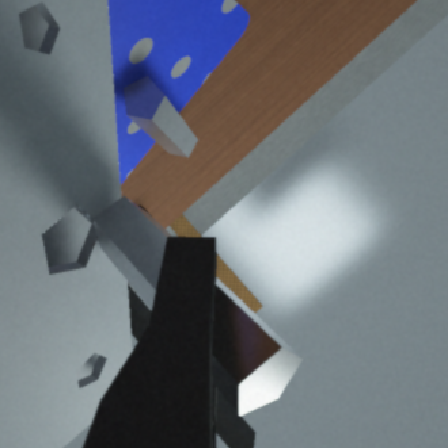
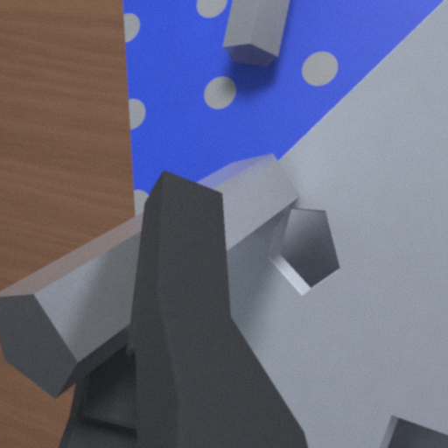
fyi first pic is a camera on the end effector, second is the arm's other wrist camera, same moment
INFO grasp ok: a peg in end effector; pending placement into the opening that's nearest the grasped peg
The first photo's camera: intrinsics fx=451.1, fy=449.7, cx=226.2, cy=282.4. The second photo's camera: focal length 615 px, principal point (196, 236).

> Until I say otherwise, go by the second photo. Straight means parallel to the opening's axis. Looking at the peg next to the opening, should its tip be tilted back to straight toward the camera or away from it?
Its tip should be tilted back toward the camera.
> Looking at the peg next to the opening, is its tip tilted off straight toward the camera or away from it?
Its tip is tilted off away from the camera.
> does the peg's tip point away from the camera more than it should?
yes
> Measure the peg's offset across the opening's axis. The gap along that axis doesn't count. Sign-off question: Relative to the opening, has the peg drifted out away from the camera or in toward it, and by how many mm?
Out away from the camera, 7.1 mm
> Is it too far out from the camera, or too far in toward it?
Too far out from the camera, 7.1 mm.
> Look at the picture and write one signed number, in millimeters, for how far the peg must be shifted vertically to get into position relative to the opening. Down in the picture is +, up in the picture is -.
+15.4 mm
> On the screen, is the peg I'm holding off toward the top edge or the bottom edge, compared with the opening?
top
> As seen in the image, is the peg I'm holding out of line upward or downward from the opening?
upward
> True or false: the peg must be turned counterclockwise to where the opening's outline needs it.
False
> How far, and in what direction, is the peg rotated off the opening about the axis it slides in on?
9 degrees counterclockwise
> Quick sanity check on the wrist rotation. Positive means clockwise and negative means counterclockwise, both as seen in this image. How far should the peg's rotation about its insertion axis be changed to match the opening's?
9°
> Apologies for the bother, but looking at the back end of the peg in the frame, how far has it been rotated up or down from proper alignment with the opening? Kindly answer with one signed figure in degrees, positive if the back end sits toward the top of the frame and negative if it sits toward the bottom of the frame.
-16°
